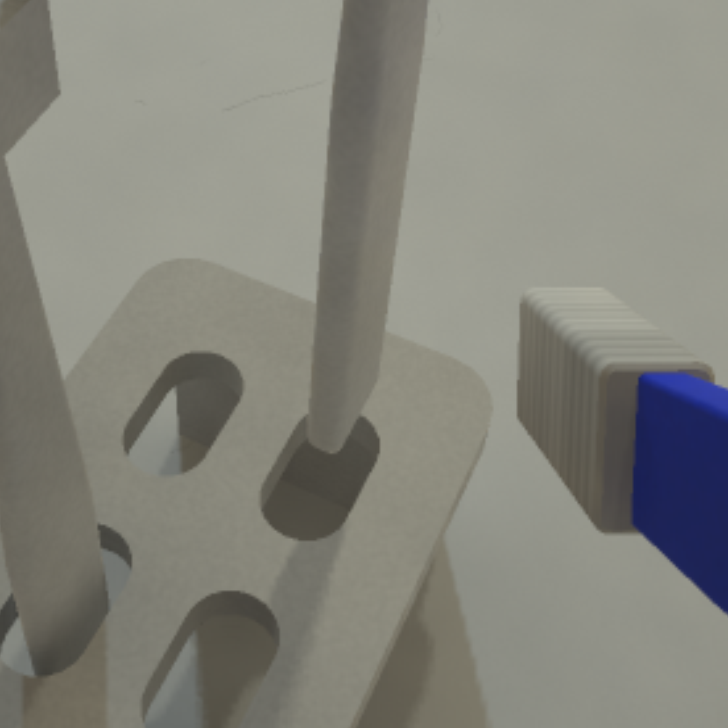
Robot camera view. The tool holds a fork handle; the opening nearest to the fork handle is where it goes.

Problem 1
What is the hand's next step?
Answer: It's lined up and straight, so guide it straight in.
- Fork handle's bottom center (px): (340, 425)
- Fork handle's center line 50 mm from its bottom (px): (379, 61)
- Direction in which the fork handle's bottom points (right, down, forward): [-0.01, 0.67, 0.74]
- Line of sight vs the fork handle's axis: 33°
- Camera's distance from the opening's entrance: 15.2 cm
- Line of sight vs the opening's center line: 32°
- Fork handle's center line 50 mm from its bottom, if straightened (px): (378, 58)
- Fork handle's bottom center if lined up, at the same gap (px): (326, 408)
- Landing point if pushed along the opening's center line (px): (334, 488)
